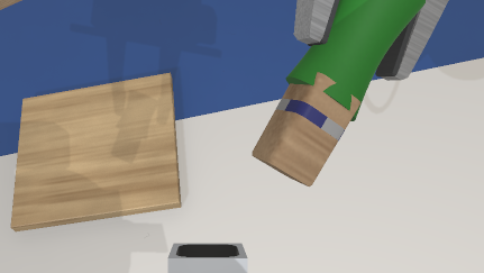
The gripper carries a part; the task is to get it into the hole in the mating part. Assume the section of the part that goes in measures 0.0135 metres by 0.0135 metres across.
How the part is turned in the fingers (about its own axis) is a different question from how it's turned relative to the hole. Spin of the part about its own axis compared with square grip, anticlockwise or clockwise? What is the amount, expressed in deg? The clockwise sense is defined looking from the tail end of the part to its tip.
Clockwise, 6°

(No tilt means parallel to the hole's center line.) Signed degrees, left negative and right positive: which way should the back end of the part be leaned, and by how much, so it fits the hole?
-29°

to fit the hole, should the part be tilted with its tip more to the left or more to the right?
right

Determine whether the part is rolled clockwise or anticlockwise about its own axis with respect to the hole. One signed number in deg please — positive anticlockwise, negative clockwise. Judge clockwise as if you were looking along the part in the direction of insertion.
19

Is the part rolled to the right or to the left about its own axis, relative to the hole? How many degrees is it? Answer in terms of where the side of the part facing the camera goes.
Right, 19°

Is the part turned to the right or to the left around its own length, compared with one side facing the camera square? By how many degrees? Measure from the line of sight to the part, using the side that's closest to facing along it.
Right, 28°

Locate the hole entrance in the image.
(207, 250)

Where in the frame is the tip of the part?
(279, 170)

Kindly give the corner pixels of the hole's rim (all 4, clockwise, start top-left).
(179, 244), (236, 244), (240, 257), (174, 257)

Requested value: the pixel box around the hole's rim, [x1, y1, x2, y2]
[174, 244, 240, 257]

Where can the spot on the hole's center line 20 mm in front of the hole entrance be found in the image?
(207, 169)

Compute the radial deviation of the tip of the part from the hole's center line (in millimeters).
17.5 mm
